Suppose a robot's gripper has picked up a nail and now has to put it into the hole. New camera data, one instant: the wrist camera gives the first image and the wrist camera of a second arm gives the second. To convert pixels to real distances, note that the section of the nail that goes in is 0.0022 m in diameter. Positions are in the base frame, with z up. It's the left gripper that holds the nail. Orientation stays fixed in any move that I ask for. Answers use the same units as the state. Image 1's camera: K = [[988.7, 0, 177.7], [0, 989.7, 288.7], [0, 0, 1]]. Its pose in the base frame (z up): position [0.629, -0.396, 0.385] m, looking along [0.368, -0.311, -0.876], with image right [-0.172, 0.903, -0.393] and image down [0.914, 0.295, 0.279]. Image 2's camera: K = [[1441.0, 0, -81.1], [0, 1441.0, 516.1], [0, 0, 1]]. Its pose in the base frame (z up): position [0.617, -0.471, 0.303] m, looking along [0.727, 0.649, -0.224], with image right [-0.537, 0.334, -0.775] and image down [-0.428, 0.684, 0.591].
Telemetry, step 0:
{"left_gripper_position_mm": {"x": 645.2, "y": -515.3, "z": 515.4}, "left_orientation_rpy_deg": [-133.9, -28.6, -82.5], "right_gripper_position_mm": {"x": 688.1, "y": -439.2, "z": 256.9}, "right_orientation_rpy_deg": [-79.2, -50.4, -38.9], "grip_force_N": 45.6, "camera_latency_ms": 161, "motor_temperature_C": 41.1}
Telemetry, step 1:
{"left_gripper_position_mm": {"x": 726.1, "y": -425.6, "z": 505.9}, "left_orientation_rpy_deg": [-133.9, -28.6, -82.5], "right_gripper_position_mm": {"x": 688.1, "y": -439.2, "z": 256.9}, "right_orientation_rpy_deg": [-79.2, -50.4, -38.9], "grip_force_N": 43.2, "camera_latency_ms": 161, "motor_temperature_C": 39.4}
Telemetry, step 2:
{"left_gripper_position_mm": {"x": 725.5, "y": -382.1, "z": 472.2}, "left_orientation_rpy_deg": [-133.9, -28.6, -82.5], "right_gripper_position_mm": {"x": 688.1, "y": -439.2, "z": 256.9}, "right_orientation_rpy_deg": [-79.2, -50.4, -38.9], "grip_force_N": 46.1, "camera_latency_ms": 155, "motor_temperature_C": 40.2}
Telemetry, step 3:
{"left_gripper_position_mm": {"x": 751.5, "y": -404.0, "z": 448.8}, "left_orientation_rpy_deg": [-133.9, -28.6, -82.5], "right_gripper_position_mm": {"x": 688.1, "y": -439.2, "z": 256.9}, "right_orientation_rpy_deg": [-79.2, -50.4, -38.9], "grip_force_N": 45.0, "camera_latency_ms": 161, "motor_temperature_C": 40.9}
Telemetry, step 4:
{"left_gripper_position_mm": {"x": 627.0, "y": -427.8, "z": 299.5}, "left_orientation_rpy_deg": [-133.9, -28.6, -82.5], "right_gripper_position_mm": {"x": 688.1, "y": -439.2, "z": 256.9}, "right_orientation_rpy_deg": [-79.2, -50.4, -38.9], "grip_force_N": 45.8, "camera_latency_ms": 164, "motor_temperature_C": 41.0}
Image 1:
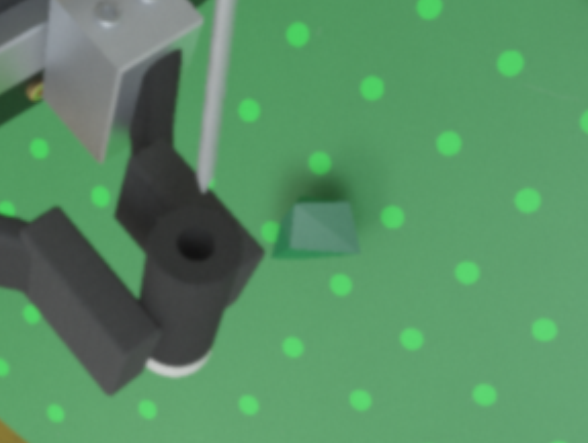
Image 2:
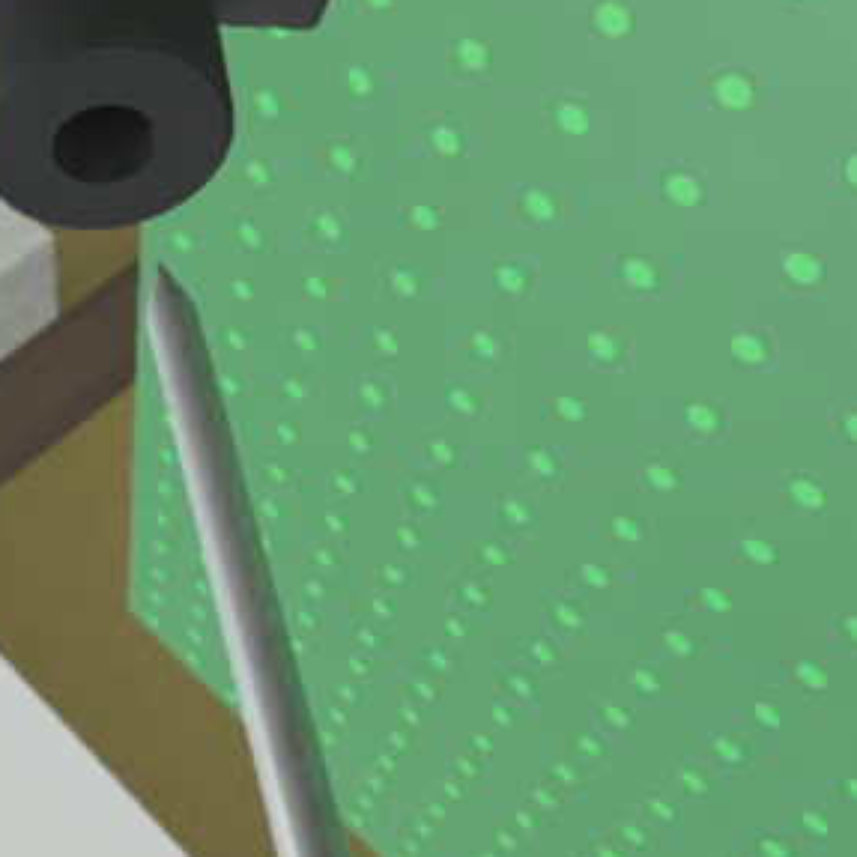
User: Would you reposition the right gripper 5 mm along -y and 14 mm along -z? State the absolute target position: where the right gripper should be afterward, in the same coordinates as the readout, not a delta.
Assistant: {"x": 688.1, "y": -444.2, "z": 242.9}
